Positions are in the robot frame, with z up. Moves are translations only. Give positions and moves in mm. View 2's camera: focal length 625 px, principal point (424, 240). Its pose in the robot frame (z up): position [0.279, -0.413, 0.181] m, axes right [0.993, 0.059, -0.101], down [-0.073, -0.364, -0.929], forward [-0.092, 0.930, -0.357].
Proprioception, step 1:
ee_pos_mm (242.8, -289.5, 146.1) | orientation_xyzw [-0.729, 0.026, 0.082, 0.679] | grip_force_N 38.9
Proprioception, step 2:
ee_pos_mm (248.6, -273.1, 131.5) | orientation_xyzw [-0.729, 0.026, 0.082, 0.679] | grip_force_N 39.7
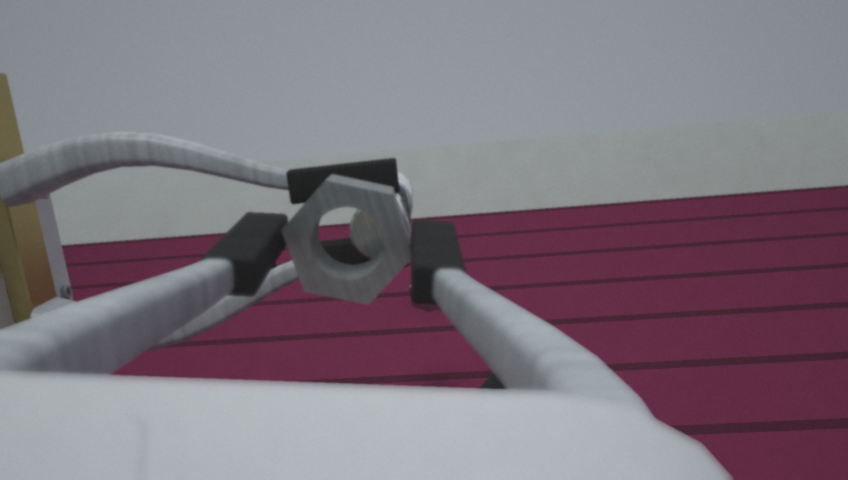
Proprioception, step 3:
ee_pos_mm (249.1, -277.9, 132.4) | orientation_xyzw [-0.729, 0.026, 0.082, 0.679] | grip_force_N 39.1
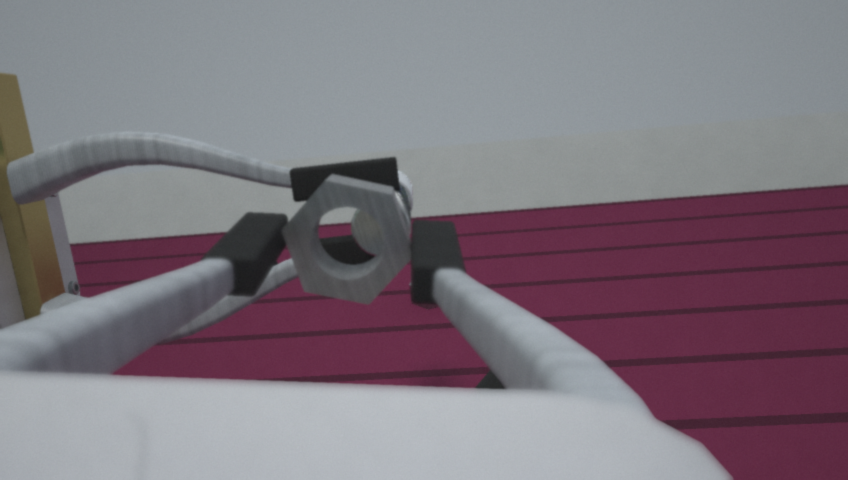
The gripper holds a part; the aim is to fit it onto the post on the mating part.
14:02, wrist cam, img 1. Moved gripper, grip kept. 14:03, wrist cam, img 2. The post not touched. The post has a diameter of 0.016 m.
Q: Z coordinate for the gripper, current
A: 132.4 mm
